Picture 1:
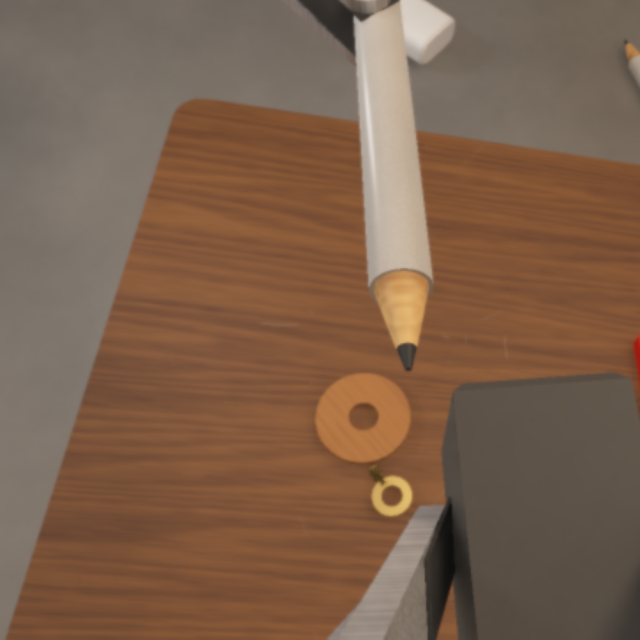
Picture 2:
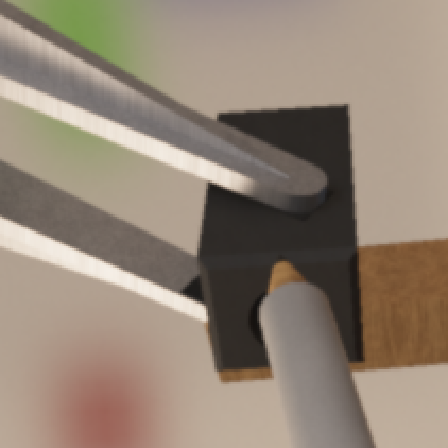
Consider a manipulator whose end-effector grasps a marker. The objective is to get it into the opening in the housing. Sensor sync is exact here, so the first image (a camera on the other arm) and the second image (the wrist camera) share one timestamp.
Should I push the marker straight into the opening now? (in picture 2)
Not yet. Tilt the marker's back end 10° to the left, pivoting on its leading end. Move the marker 3.0 mm to the right and 23.1 mm away from the viewer. Then slide it straight in.
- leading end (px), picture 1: x=408, y=369
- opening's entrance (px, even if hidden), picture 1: x=531, y=409
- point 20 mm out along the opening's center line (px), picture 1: x=518, y=318
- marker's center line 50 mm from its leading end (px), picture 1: x=392, y=188
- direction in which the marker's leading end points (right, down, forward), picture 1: [0.16, 0.79, -0.59]
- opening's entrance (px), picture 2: x=291, y=320
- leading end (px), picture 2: x=279, y=257
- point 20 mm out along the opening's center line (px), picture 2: x=290, y=376
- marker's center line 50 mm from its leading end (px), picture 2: x=321, y=408
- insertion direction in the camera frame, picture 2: [-0.03, -0.62, 0.79]
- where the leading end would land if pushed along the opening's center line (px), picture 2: x=280, y=231
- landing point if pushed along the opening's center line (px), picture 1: x=412, y=418
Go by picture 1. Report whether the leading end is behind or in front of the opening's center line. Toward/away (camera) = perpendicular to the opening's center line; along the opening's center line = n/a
in front
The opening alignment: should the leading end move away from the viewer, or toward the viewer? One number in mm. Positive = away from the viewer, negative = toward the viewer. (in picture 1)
3.3
